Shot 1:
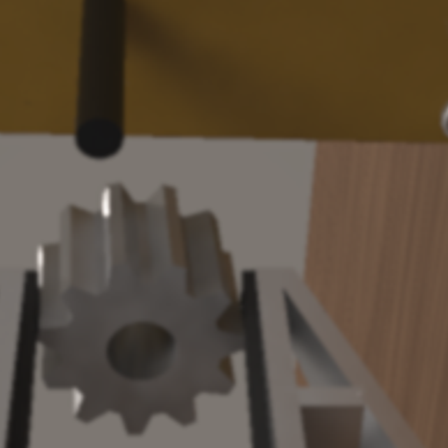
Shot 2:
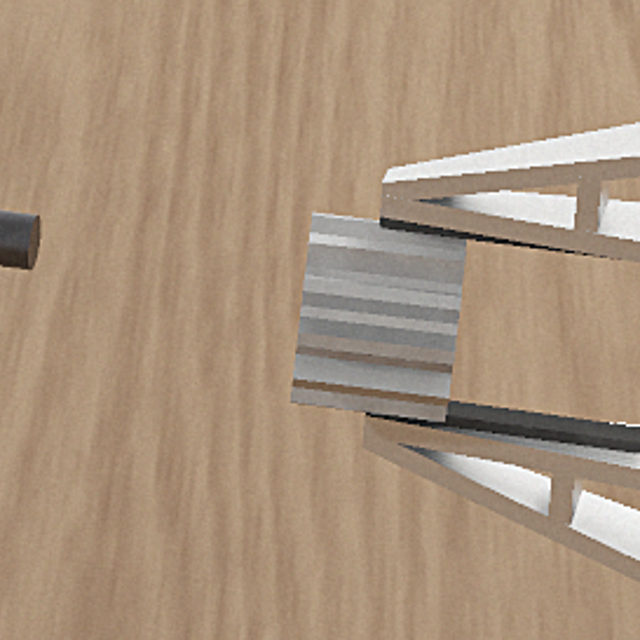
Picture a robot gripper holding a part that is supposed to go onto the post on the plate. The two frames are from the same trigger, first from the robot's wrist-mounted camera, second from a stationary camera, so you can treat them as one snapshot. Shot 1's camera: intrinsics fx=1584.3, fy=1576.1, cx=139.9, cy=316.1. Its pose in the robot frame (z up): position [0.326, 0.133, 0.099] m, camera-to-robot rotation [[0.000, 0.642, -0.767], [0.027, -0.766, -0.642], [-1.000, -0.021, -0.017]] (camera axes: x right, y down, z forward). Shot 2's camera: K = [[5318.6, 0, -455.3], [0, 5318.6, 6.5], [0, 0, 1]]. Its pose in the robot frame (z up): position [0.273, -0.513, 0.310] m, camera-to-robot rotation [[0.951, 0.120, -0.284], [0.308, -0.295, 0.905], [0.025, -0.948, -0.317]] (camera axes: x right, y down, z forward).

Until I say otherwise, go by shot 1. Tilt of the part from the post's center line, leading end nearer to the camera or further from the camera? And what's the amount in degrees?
further, 7.6 degrees
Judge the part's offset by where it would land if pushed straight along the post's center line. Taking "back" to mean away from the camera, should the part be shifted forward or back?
back
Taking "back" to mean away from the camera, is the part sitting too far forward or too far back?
too far forward
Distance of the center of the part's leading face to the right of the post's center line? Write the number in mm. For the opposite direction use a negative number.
4
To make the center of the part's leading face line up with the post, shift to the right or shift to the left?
left
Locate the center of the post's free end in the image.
(99, 139)
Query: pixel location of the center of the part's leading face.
(135, 266)
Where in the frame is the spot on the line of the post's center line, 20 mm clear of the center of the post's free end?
(95, 235)
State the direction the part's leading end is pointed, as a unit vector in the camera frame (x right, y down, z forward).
[-0.04, -0.54, 0.84]
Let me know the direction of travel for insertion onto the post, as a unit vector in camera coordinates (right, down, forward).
[0.00, -0.64, 0.77]
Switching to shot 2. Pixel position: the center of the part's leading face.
(301, 307)
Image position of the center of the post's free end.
(34, 242)
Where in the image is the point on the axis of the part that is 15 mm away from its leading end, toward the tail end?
(439, 324)
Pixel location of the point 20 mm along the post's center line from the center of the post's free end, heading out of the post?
(214, 267)
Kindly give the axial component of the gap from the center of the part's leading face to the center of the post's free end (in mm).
29 mm
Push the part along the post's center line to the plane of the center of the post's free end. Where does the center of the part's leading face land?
(38, 271)
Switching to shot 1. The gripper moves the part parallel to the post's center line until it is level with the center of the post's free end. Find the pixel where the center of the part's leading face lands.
(135, 119)
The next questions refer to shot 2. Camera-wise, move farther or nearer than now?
Nearer
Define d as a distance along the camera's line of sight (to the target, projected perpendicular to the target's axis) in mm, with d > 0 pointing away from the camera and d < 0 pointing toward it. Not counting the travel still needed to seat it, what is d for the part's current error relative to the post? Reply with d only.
4
